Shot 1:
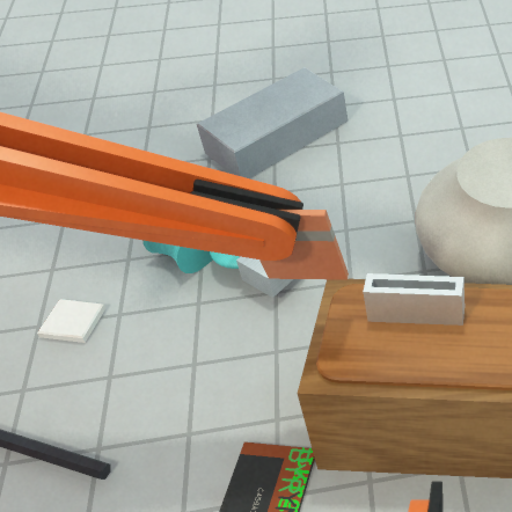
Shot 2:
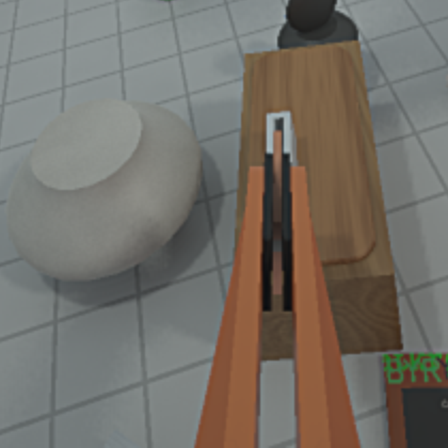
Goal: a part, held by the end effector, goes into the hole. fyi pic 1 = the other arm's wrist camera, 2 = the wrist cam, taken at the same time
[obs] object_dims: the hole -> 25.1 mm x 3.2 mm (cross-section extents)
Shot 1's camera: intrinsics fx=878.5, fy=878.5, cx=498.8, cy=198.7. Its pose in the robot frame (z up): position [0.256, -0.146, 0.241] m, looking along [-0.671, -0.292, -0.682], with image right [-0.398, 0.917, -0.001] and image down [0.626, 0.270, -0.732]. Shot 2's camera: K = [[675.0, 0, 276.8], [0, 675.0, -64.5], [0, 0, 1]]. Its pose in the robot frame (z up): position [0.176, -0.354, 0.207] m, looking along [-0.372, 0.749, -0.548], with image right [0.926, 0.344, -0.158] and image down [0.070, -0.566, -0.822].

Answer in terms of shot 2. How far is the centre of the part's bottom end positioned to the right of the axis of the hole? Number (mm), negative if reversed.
-7.1

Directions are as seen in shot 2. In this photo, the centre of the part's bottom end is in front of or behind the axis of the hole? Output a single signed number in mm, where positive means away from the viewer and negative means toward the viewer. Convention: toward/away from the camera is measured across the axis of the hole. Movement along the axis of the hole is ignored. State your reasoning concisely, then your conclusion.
Shot 2: leading end at (277, 247), hole at (278, 150)
Shot 1: leading end at (308, 276), hole at (413, 284)
Let g be the gap along the axis, d the offset away from shot 2's camera, and s the offset to the right in shot 2
s ≈ -7.1 mm
In shot 2 it looks -23.0 mm out along the axis: 0.64 g + 0.77 d + 0.02 s = -23.0
In shot 1 it looks -30.9 mm across the axis (right is positive): 1.0 d + 0.02 s = -30.9
Solving: g = 1.3 mm, d = -30.8 mm
=> -30.8

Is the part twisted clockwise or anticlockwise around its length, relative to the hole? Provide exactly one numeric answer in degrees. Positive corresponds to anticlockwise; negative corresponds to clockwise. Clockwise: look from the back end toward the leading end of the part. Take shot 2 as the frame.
0

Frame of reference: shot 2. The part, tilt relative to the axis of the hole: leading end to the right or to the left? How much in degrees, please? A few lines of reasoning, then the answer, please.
Leading end at (277, 247)
30 mm back along its center line: (277, 178)
If it were straight, that would be at (257, 174)
The difference has a component of 18.5 px to the right
At about 4.31 px/mm, that's 18.5 / 4.31 = 4.3 mm
Its back end leans asin(4.3 / 30) = 8° that way, so its leading end points to the left
=> 8 degrees left

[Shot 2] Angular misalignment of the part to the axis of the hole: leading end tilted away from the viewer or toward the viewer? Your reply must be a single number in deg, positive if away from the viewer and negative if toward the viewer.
+5
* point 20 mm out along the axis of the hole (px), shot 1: (409, 237)
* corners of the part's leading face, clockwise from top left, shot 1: (270, 273), (348, 274), (347, 280), (268, 279)
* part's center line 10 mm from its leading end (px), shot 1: (300, 257)
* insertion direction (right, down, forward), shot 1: [0.00, 0.73, 0.68]
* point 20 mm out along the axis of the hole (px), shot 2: (267, 104)
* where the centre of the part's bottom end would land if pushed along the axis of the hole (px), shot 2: (278, 250)
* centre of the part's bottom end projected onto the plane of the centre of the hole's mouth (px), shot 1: (309, 279)

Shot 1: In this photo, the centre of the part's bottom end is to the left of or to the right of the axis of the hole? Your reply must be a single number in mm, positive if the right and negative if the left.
-30.2
